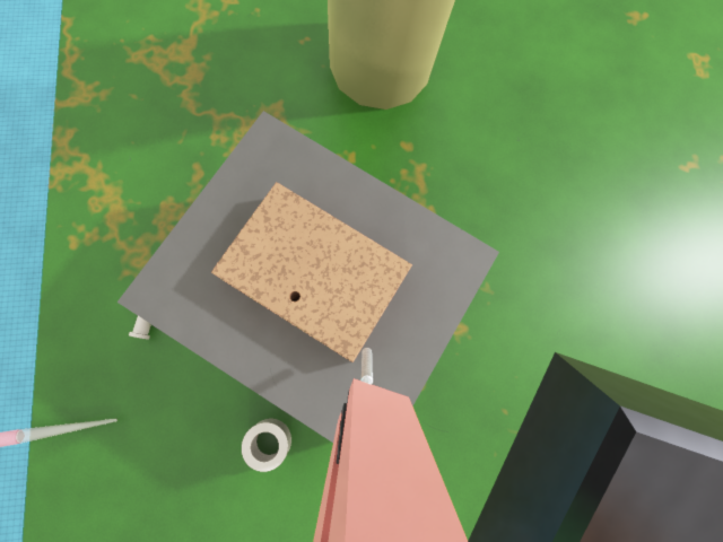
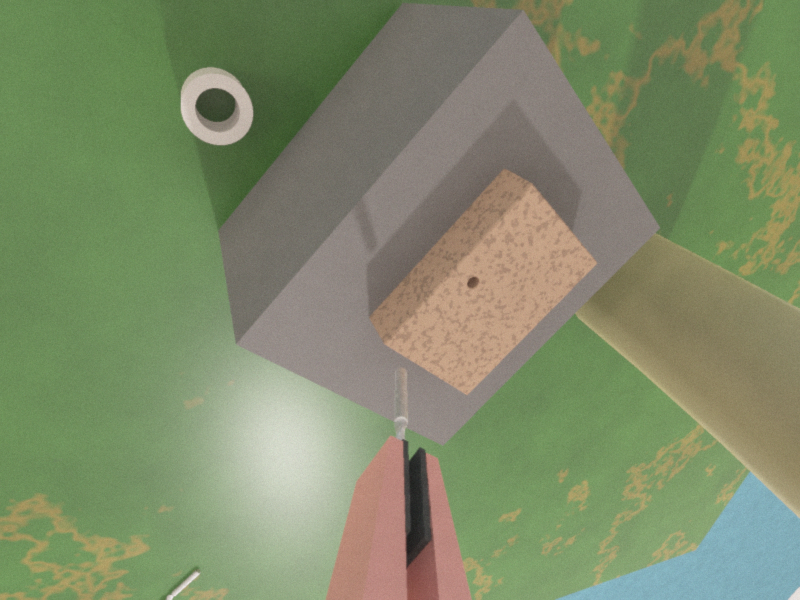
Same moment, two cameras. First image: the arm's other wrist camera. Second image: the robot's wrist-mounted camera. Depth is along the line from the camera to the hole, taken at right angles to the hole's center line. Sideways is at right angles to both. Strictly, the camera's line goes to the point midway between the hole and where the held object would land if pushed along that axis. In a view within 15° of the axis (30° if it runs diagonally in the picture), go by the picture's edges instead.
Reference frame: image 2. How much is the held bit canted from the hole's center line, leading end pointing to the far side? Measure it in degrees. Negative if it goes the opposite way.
19

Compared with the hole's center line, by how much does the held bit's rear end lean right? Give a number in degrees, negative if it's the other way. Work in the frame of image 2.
-13

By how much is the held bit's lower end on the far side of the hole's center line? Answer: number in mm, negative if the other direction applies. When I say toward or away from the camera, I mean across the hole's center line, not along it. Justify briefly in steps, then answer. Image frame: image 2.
Leading end at (400, 371), hole at (473, 282)
Gap along the axis ≈ 7.5 mm
Pushed straight in, it lands at (392, 356)
Its miss has a component of 9.8 px to the far side
Scale that way ≈ 2.48 px/mm
Offset = 9.8 / 2.48 = 4.0 mm
Final answer: 4.0
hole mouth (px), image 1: (294, 296)
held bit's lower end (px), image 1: (366, 351)
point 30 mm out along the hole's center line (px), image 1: (284, 281)
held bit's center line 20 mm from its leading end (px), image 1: (366, 376)
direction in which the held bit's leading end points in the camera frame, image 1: [0.01, -0.17, 0.98]
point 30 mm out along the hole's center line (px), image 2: (530, 339)
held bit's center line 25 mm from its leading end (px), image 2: (401, 426)
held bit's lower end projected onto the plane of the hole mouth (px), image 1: (365, 352)
